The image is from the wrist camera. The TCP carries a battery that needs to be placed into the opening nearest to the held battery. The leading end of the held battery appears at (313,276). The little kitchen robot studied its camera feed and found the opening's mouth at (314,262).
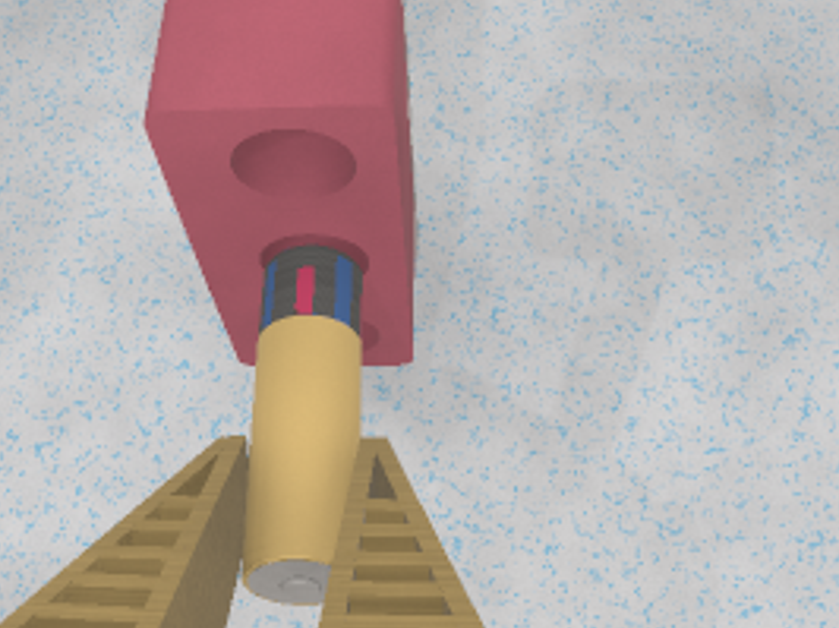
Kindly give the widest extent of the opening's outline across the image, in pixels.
110 px
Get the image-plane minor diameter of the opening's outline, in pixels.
53 px
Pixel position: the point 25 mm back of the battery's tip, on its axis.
(308,374)
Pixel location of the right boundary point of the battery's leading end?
(363,279)
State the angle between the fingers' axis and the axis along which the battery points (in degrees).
30 deg
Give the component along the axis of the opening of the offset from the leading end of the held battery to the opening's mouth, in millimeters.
2.0 mm
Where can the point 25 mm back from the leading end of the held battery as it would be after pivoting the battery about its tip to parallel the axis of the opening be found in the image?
(308,386)
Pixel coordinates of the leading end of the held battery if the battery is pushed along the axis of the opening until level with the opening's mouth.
(313,268)
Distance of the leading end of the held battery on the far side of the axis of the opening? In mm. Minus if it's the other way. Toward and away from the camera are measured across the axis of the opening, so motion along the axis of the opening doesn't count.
2.7
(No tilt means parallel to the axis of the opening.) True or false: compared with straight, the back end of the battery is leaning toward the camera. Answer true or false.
true
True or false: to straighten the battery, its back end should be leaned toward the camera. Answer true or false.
false
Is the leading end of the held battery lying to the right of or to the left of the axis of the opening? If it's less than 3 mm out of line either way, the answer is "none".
none
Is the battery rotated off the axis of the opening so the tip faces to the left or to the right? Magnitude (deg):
0 deg
